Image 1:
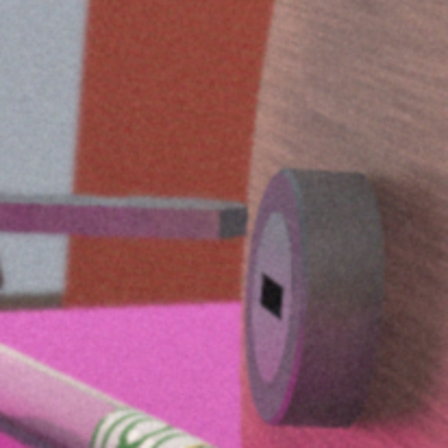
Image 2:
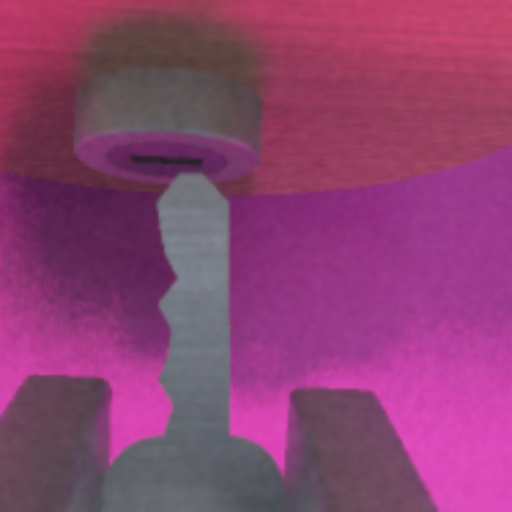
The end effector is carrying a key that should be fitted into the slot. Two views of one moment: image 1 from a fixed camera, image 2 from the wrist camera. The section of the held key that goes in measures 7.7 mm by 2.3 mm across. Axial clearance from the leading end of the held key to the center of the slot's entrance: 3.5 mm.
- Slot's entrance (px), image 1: (272, 296)
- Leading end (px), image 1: (243, 219)
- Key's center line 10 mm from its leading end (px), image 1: (120, 215)
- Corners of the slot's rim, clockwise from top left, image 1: (263, 272), (284, 287), (281, 321), (260, 304)
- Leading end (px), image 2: (190, 176)
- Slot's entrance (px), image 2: (167, 159)
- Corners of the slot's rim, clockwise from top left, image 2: (130, 154), (203, 158), (202, 165), (131, 161)
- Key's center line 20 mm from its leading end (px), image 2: (192, 365)
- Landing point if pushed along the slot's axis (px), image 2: (192, 143)
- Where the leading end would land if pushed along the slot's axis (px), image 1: (286, 222)
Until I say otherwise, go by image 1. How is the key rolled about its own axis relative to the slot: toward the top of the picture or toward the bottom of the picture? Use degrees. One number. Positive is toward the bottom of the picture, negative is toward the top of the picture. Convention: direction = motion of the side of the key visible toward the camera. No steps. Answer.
0
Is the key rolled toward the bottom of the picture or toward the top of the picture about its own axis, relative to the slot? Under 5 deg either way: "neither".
neither
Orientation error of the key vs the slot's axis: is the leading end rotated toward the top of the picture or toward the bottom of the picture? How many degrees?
Up, 2 deg
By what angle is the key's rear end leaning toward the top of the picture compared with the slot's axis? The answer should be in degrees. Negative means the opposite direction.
-2
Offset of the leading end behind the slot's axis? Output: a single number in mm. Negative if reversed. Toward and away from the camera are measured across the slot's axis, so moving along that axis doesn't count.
-3.6
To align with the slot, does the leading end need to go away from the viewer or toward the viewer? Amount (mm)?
Away, 3.6 mm
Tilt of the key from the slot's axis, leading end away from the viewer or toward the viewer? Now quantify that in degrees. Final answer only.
Away, 3 deg
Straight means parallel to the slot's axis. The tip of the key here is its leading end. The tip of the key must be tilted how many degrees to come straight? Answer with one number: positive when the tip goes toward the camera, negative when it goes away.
+3°
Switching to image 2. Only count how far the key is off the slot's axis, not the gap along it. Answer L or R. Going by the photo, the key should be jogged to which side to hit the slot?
L
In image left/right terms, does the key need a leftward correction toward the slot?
Yes
